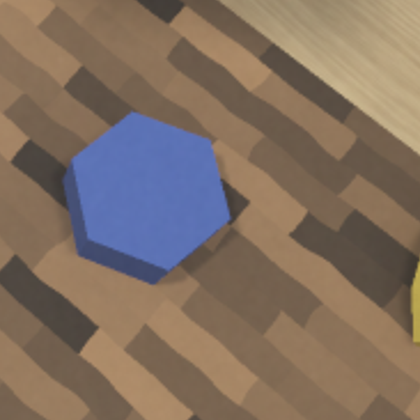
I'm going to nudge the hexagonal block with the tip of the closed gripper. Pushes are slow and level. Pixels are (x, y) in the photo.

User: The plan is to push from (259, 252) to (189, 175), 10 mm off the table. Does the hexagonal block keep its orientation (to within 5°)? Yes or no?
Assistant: No
